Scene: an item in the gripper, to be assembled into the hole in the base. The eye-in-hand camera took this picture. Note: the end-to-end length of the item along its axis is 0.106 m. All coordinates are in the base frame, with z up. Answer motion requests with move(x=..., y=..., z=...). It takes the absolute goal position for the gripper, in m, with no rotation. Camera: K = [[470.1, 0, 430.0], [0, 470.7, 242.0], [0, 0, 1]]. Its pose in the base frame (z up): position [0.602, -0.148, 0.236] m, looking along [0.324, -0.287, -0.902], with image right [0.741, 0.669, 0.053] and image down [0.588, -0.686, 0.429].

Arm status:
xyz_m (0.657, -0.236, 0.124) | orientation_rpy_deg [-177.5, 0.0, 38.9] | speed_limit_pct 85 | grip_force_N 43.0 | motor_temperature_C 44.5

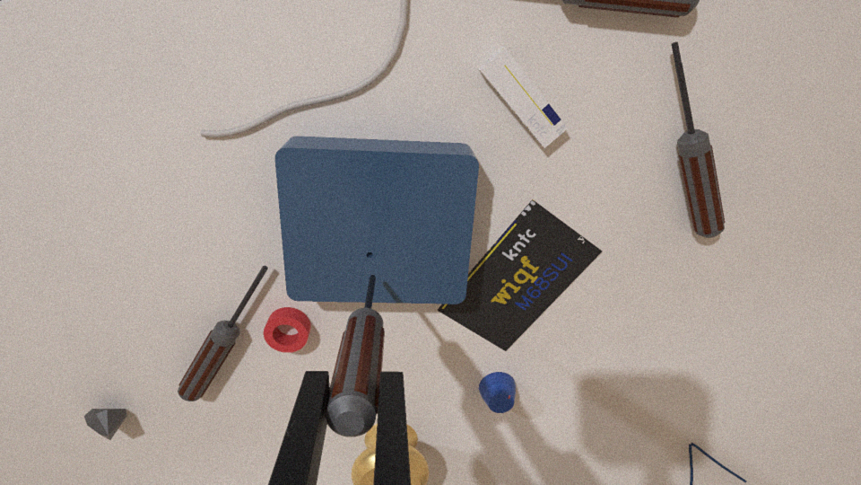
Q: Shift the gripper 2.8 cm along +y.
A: move(x=0.657, y=-0.208, z=0.124)
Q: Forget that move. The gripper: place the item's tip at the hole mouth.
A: move(x=0.651, y=-0.232, z=0.113)
